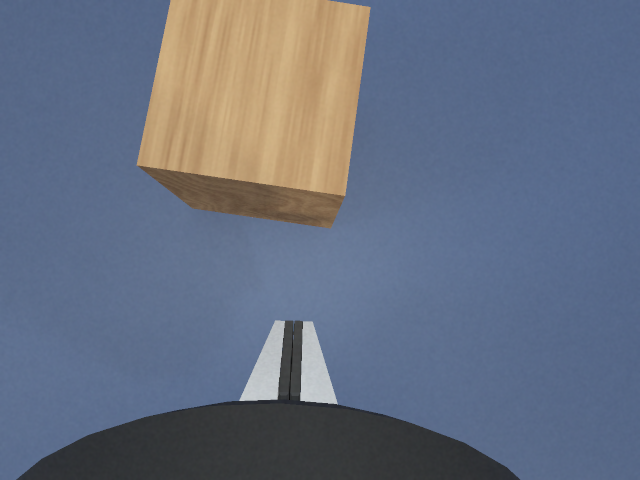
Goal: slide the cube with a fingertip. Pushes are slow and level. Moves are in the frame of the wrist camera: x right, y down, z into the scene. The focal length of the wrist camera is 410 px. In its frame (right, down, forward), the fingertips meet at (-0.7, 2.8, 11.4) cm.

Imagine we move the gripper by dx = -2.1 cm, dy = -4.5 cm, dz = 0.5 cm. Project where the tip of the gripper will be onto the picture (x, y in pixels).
(220, 180)

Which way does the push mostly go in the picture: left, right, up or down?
up

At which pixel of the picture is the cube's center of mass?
(266, 124)

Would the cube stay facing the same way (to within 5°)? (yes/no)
no

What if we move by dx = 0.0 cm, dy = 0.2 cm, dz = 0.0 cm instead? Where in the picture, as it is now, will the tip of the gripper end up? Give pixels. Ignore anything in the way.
(293, 345)

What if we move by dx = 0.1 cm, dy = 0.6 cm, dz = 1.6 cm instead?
(299, 347)

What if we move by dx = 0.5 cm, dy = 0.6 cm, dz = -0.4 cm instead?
(311, 367)

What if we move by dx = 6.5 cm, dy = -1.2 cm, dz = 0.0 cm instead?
(525, 298)
